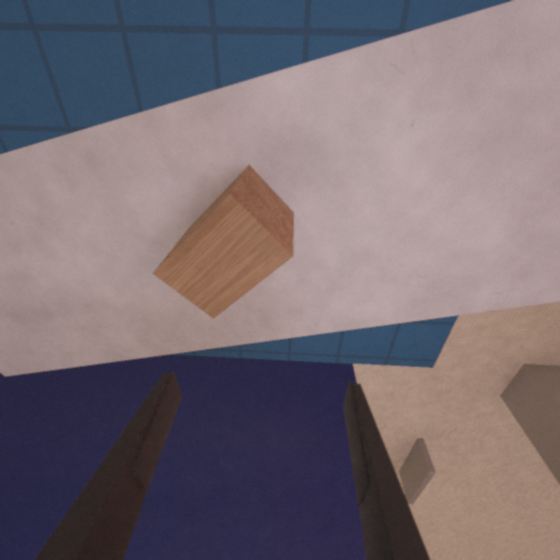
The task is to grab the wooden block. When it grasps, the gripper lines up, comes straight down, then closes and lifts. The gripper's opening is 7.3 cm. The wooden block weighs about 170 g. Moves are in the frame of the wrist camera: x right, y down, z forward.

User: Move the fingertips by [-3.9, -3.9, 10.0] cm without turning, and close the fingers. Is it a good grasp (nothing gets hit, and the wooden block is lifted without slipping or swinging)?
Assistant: No.
